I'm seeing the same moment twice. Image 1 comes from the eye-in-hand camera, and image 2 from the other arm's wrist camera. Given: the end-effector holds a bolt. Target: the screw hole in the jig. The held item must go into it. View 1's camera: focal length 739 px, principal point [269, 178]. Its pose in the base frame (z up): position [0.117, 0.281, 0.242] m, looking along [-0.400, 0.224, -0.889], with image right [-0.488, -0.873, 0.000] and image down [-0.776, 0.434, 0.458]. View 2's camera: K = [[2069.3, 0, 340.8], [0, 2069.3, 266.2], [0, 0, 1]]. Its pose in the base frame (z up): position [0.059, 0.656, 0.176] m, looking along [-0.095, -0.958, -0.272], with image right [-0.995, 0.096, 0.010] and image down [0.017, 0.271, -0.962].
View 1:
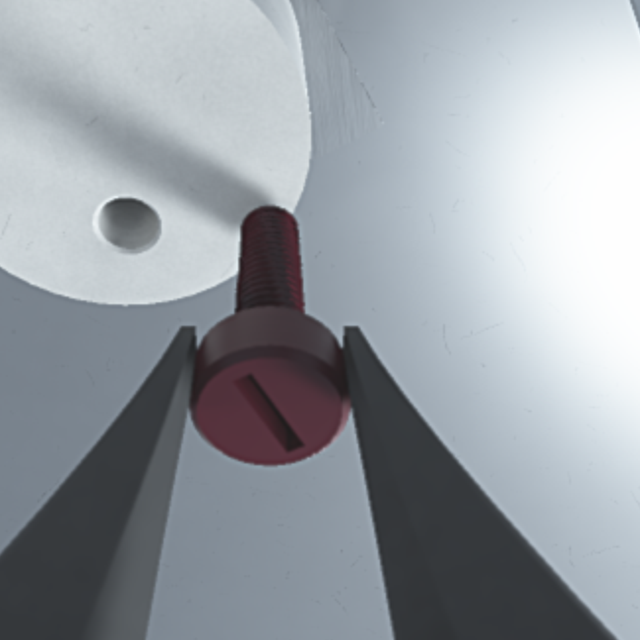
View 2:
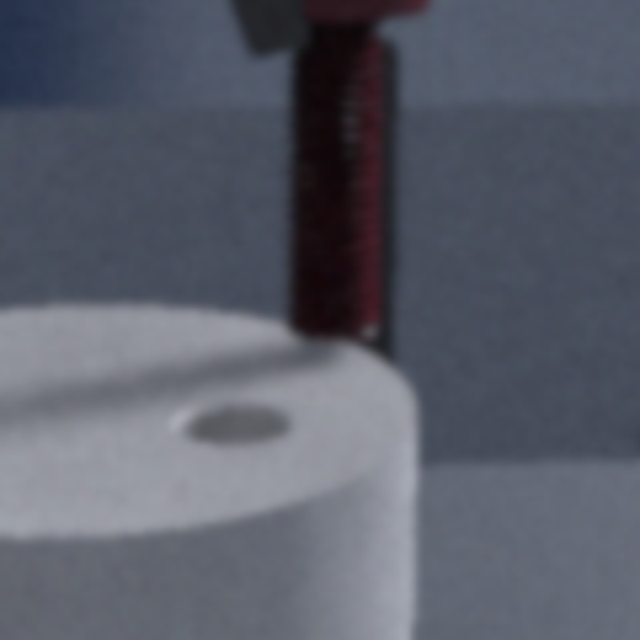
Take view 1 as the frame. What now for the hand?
Move the bolt 38 mm to the left and 8 mm further from the camera. Then push it straight in.
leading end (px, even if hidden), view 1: [269, 229]
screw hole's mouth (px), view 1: [127, 225]
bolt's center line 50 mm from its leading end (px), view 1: [269, 355]
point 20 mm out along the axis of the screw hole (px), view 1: [113, 267]
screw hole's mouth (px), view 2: [232, 422]
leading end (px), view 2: [331, 329]
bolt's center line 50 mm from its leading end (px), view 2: [334, 29]
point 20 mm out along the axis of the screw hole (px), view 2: [231, 294]
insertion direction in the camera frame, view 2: [-0.01, 0.96, 0.27]
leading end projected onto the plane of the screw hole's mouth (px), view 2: [331, 349]
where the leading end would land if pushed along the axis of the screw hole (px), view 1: [269, 222]
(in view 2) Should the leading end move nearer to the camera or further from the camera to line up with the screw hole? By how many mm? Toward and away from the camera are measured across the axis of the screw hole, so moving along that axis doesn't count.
nearer, 35 mm
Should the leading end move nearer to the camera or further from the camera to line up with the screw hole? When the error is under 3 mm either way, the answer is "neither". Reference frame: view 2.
nearer
